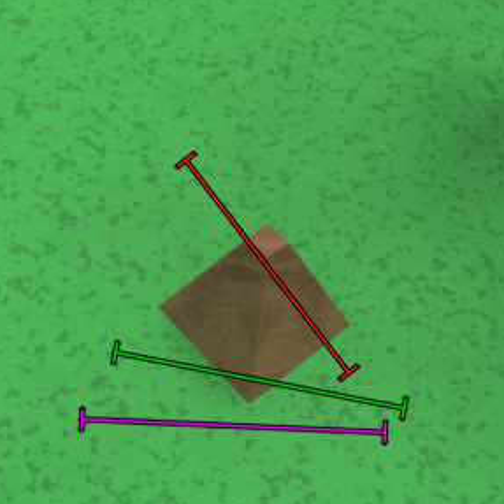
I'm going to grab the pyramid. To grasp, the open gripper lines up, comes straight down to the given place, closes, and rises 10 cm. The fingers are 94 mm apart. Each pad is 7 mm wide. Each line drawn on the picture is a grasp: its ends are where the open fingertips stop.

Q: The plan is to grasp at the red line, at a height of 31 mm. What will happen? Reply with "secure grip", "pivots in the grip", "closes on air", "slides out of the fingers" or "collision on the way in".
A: secure grip
